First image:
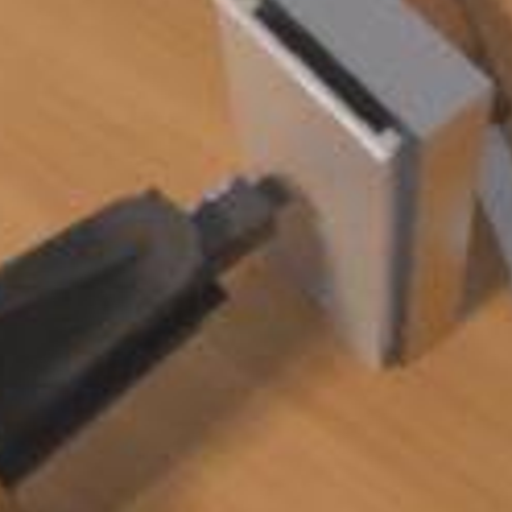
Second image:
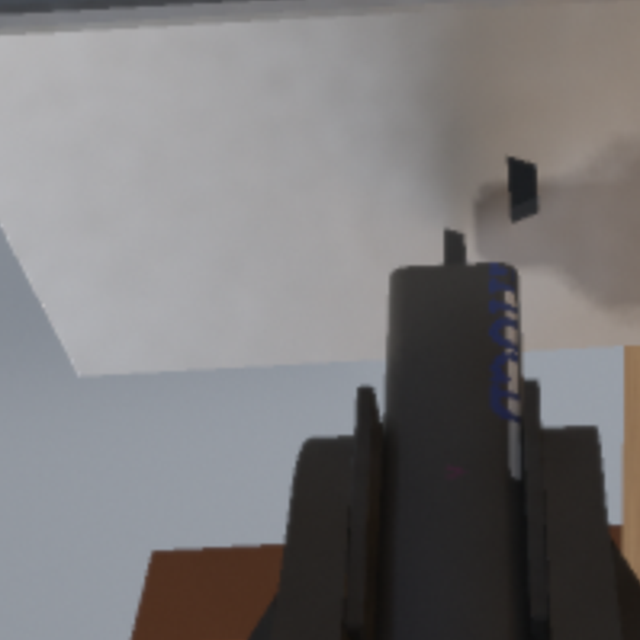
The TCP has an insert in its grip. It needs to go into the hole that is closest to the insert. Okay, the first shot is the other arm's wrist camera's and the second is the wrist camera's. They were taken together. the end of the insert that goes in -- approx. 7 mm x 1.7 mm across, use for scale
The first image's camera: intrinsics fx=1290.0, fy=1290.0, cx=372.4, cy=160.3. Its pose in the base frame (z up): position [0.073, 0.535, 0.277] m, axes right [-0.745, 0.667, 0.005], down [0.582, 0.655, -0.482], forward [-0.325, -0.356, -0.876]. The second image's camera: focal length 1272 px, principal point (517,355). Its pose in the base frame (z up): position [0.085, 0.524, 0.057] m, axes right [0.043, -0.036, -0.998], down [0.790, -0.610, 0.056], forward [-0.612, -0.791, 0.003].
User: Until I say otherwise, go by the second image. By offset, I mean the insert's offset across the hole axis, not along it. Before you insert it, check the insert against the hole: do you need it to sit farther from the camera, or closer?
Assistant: Closer

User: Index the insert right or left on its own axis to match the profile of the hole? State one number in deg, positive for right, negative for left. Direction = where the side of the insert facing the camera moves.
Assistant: 0

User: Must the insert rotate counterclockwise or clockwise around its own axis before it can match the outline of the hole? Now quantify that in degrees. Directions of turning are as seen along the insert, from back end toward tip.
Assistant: 0°

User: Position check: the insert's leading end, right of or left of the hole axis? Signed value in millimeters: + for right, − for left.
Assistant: -6.0

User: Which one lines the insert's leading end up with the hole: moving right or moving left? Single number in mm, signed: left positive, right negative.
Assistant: -6.0

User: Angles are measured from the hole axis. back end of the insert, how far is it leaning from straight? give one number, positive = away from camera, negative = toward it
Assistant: +2°

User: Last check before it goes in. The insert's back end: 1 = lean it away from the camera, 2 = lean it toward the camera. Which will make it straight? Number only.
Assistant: 2

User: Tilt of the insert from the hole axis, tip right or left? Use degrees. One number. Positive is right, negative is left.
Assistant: 1

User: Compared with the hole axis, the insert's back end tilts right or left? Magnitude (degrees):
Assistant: Left, 1°
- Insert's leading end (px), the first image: (283,186)
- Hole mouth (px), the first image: (312,208)
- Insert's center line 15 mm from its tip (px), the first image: (219,232)
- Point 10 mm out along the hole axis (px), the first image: (271,239)
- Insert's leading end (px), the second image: (457,253)
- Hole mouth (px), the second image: (523,190)
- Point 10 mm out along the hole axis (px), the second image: (528,277)
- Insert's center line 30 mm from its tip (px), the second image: (457,562)
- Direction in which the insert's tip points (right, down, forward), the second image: [-0.03, -0.81, 0.58]
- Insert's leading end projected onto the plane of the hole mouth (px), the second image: (456,229)
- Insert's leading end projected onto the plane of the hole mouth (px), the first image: (295,178)
